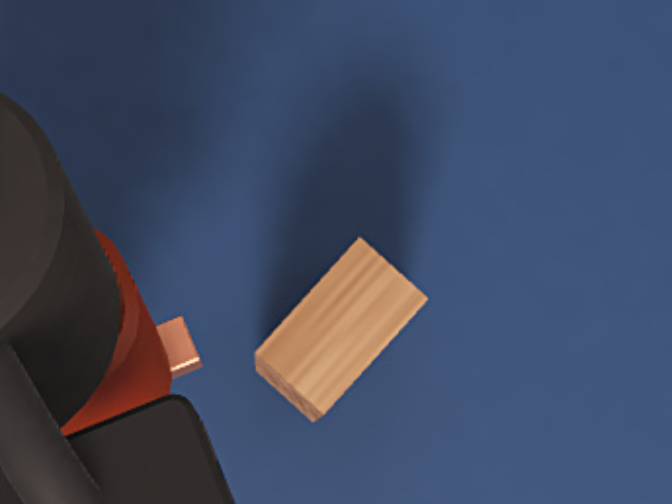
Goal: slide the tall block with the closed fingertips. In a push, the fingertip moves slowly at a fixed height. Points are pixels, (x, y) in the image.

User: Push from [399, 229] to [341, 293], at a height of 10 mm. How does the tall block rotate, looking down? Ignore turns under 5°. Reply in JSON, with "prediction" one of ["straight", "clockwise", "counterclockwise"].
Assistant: {"prediction": "counterclockwise"}
